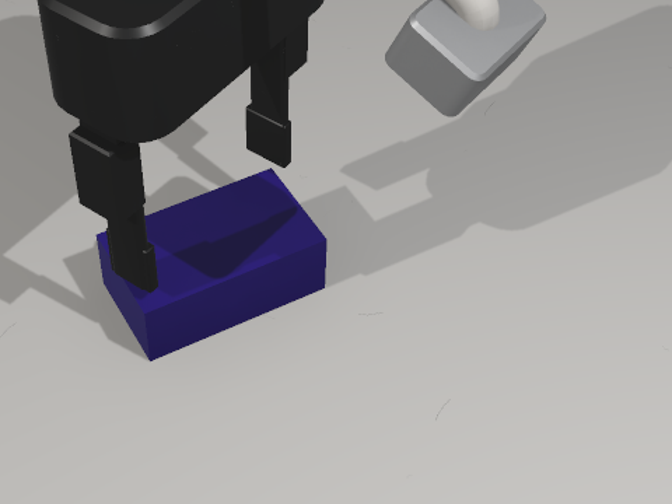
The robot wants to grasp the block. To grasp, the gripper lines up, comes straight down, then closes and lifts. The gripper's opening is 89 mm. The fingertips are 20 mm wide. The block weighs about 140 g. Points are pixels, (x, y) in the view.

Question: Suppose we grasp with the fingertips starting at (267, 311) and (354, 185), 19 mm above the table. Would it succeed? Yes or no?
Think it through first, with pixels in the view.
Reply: Way in: clear.
The fingers overlap it by 15 mm from their tips.
They meet a corner or a slope.
That's too steep for friction to hold.
Answer: No
